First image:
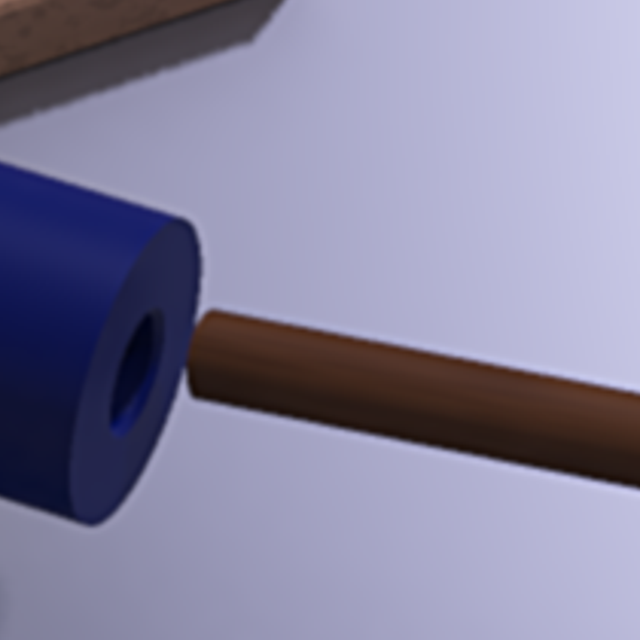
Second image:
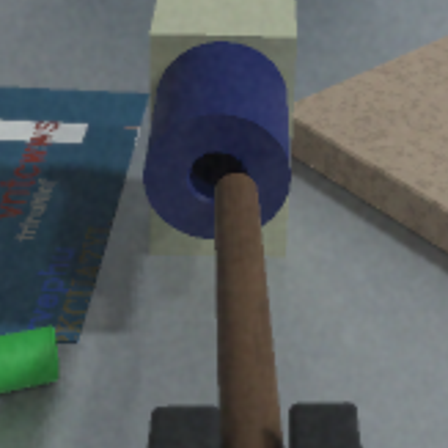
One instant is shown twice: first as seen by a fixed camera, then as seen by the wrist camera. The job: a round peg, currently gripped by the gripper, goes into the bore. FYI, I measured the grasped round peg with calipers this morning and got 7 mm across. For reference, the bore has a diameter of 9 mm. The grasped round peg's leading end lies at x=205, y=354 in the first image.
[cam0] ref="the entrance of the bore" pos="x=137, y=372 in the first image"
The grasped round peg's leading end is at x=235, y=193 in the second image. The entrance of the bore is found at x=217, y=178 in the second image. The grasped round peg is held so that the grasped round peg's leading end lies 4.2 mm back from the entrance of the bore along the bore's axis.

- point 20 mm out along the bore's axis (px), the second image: x=212, y=256
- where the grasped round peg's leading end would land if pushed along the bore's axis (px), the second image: x=236, y=178

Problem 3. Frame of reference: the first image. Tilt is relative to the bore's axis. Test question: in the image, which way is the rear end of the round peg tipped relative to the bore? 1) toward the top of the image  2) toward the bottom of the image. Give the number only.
1

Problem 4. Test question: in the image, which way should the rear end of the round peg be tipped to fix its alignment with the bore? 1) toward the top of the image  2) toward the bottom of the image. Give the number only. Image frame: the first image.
2
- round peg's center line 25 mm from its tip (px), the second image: x=240, y=275
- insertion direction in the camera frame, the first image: [-0.93, -0.29, 0.20]

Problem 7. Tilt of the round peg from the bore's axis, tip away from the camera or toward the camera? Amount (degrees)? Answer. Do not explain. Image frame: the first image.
6° away
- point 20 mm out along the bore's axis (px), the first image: x=387, y=452

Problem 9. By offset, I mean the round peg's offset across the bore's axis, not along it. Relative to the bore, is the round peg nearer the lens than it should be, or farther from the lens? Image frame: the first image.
Farther
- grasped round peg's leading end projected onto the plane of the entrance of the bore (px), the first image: x=153, y=338

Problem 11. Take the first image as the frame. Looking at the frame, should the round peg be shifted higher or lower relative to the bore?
Lower

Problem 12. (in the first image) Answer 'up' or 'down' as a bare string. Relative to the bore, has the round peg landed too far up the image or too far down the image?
up
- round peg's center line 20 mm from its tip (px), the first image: x=455, y=404

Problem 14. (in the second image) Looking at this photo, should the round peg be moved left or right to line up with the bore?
It should be moved left.

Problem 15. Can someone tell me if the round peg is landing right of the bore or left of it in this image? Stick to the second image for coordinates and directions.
It's landing right of it.

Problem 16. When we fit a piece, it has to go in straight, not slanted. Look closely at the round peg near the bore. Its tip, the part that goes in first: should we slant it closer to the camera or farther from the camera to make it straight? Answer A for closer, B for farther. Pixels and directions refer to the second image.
A
